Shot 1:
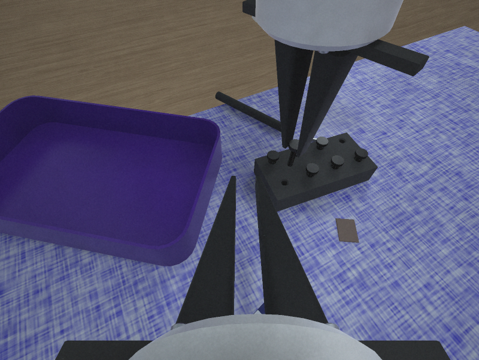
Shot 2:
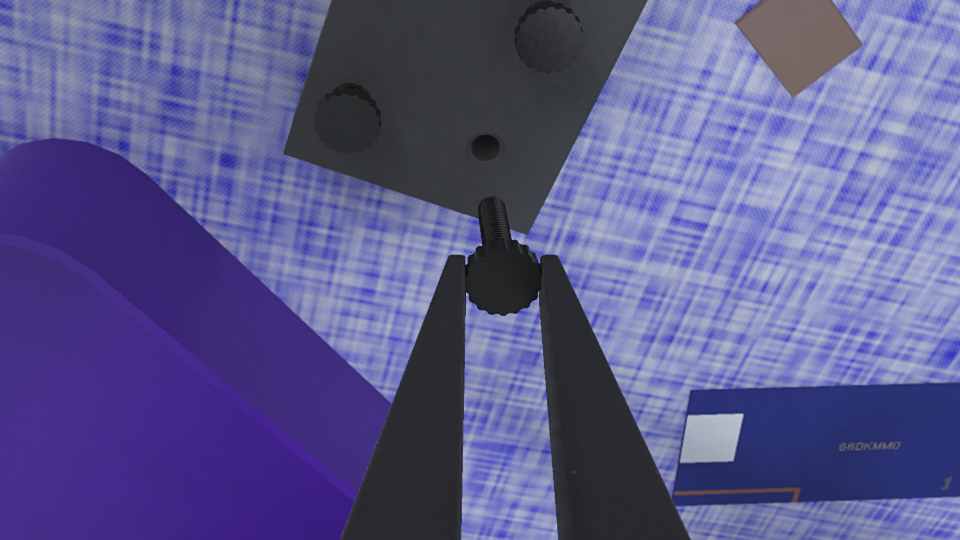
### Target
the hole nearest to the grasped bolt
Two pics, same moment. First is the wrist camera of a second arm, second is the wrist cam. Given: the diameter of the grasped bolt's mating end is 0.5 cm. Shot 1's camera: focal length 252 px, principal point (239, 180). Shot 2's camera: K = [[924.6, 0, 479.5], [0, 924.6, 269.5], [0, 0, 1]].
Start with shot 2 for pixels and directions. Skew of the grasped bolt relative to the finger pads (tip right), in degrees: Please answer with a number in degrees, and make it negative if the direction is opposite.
-4

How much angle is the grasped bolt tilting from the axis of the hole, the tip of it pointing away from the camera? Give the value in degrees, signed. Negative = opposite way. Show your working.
If it were straight, the grasped bolt would be seen about 30° from end-on
It's seen about 28° from end-on
Its tail end leans 30 - 28 = 2° toward the camera, so its tip points away from the camera
So: 2

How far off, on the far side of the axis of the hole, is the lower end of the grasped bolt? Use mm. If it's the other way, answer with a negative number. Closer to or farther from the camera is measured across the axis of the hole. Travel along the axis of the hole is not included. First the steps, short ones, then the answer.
Shot 2: tip at (491, 208), hole at (485, 150)
Shot 1: tip at (289, 164), hole at (284, 182)
Let g be the gap along the axis, d the offset away from shot 2's camera, and s the offset to the right in shot 2
s ≈ -0.1 mm
In shot 2 it looks 10.1 mm out along the axis: 0.45 g + 0.89 d = 10.1
In shot 1 it looks 15.8 mm out along the axis: 0.6 g - 0.73 d - 0.32 s = 15.8
Solving: g = 24.8 mm, d = -1.2 mm
So: -1.2

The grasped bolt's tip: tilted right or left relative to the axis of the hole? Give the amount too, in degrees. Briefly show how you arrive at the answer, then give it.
Tip at (491, 208)
20 mm back along its center line: (501, 267)
If it were straight, that would be at (498, 273)
The difference has a component of 3.4 px right
At about 6.43 px/mm, that's 3.4 / 6.43 = 0.5 mm
Its tail end leans asin(0.5 / 20) = 1° that way, so its tip points left
So: 1° left
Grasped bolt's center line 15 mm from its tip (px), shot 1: (293, 152)
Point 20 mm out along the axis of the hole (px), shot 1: (288, 169)
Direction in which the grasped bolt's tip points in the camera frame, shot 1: [-0.06, 0.60, 0.80]
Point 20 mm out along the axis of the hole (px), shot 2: (491, 200)
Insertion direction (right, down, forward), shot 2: [-0.04, -0.56, 0.83]
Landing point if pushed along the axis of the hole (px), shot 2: (484, 144)
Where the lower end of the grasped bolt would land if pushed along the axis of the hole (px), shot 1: (285, 181)
